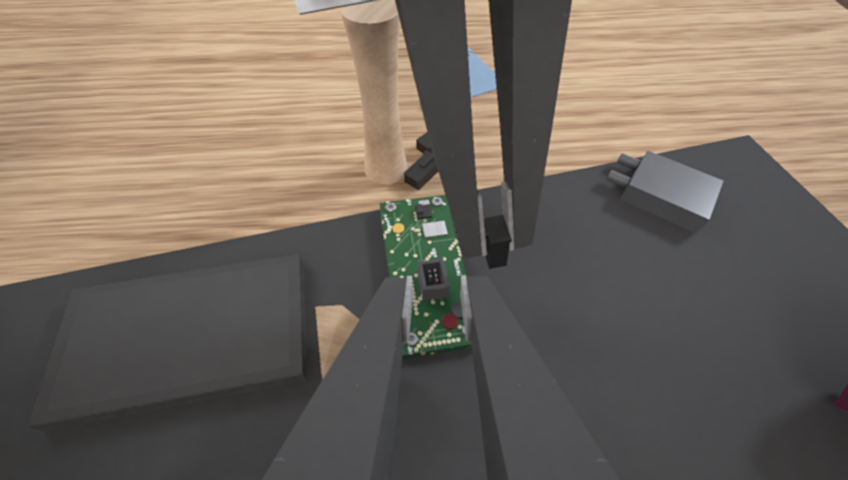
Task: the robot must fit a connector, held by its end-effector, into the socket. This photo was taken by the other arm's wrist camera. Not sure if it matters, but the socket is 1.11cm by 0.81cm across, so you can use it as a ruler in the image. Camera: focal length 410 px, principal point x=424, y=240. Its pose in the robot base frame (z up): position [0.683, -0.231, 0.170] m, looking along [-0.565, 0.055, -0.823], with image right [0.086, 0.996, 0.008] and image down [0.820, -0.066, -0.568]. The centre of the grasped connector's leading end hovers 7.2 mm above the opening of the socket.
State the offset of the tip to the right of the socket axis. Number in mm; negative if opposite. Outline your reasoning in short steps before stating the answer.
Tip at x=494, y=257, socket at x=433, y=273
Gap along the axis ≈ 7.2 mm
Pushed straight in, it lands at x=492, y=266
Its miss has a component of 56.7 px to the right
Scale that way ≈ 2.32 px/mm
Offset = 56.7 / 2.32 = 24.4 mm
So: 24.4
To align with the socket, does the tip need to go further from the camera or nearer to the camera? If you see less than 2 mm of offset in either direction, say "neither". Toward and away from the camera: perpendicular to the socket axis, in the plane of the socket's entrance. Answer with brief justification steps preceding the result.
Tip at x=494, y=257, socket at x=433, y=273
Gap along the axis ≈ 7.2 mm
Pushed straight in, it lands at x=492, y=266
Its miss has a component of 17.6 px further from the camera
Scale that way ≈ 1.98 px/mm
Offset = 17.6 / 1.98 = 8.9 mm
So: nearer
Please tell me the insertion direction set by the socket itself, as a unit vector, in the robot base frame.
[0.00, 0.00, -1.00]
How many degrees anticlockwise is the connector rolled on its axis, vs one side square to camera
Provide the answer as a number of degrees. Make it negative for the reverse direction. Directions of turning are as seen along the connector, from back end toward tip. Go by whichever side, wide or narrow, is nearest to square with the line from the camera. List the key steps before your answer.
Across its tip, its midline runs from x=485, y=259 to x=503, y=255
Square to the camera, that would run from x=485, y=256 to x=503, y=258
So it's rolled about 19° anticlockwise
So: 19
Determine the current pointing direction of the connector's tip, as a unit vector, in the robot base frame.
[-0.01, 0.10, -0.99]
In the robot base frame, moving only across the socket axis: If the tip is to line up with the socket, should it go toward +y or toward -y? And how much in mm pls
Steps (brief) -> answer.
Move to the right ≈ -24.4 mm, along [0.28, 0.96, 0.00]
Move further from the camera ≈ -8.9 mm, along [-0.96, 0.28, 0.00]
y: -24.4 × 0.96 + -8.9 × 0.28 = -25.9 mm
So: -y, 25.9 mm
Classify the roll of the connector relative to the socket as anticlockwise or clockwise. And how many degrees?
0 degrees
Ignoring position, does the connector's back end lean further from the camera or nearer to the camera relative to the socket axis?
nearer
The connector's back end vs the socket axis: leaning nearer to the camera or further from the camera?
nearer
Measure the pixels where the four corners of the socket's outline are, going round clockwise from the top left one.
x=421, y=264, x=440, y=261, x=444, y=283, x=426, y=286
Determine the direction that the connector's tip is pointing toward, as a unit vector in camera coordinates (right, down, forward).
[0.10, 0.55, 0.83]
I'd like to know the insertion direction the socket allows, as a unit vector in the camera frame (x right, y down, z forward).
[-0.01, 0.57, 0.82]
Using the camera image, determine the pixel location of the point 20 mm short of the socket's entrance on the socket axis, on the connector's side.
x=434, y=248
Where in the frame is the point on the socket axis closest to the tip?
x=433, y=265
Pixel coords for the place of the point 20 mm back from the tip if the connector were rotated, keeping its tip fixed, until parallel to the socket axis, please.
x=502, y=229
